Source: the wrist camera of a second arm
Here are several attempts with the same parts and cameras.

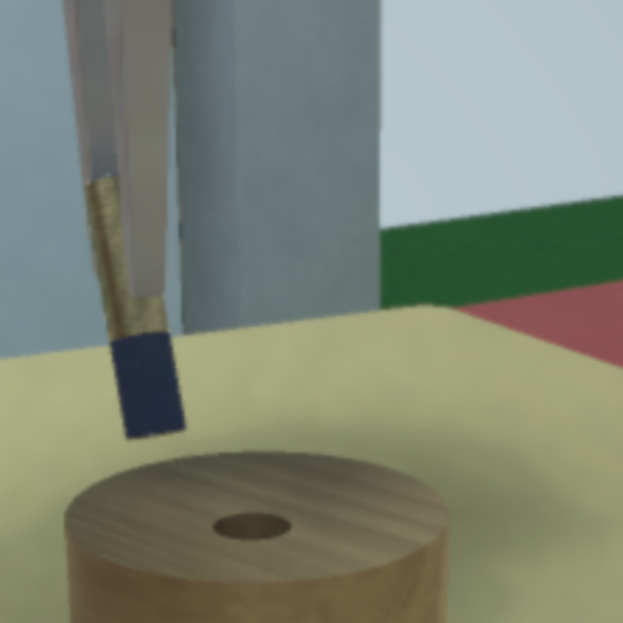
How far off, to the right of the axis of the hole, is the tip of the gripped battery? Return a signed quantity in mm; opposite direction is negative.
-14.6
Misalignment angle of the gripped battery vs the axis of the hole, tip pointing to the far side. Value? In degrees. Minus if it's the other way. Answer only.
-19
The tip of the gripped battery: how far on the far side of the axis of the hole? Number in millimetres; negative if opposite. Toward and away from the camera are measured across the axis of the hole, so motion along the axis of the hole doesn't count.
27.9
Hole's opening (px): (251, 526)

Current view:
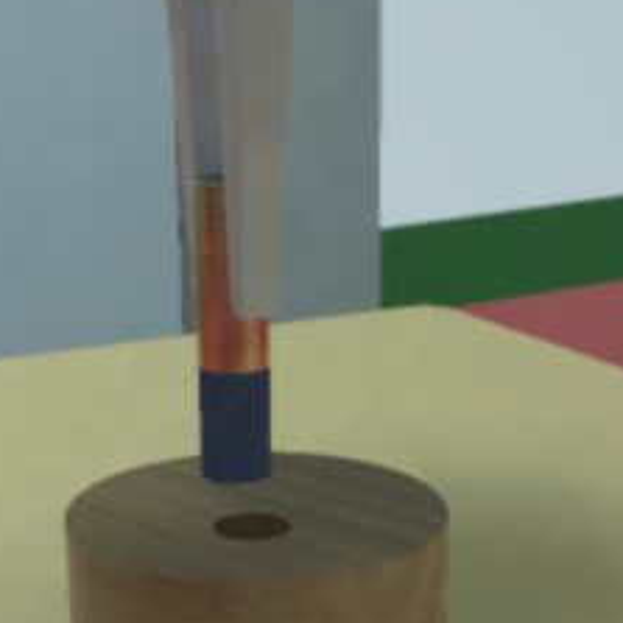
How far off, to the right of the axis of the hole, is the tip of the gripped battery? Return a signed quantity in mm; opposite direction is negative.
-2.1
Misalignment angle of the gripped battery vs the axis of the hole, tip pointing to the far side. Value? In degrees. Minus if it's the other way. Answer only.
0
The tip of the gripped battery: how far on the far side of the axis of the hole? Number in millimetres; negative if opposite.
-0.9
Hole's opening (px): (251, 526)

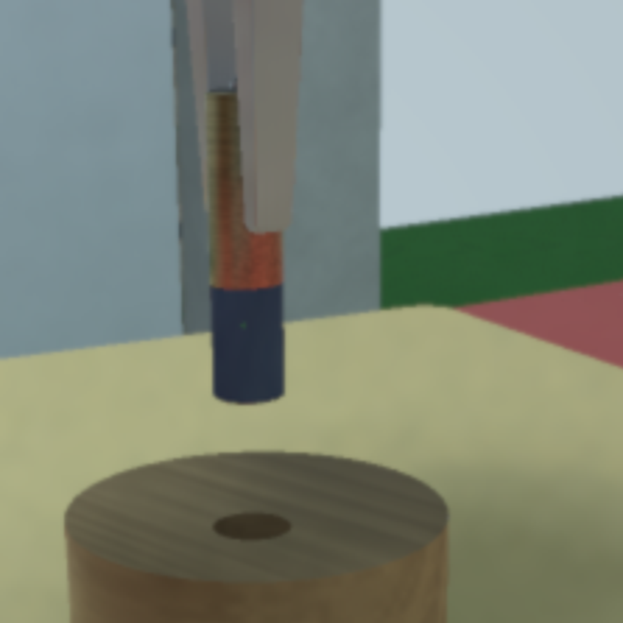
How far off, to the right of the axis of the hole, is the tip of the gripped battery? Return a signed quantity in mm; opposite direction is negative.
0.0
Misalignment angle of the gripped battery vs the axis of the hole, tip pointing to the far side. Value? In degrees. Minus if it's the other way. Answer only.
0
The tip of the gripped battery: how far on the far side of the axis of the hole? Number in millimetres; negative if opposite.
0.0
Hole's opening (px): (251, 526)
